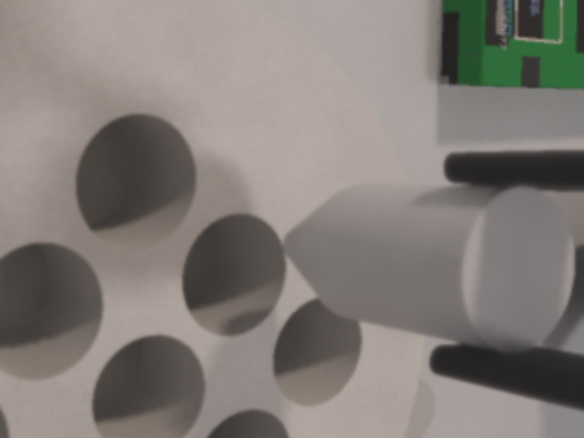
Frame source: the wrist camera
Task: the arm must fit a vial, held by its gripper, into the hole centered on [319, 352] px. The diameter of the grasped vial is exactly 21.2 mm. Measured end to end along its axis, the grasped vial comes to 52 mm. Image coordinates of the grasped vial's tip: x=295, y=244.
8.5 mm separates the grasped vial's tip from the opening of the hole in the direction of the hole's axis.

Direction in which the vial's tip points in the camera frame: [-0.58, -0.01, 0.81]
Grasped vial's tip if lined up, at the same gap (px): x=347, y=363
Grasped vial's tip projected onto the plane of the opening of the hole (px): x=266, y=236
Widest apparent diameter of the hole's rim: 114 px
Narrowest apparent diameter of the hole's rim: 84 px

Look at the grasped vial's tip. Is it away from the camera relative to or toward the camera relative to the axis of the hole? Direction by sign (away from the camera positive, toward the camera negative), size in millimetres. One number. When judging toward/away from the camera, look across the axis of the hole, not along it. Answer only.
-21
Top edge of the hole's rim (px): x=337, y=298

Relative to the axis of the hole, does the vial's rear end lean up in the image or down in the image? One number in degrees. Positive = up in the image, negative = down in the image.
4

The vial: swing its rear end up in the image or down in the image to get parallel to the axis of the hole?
Down

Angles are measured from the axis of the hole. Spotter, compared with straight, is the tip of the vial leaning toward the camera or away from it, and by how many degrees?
Away from the camera, 6°

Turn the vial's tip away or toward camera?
toward
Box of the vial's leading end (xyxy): [282, 228, 308, 259]
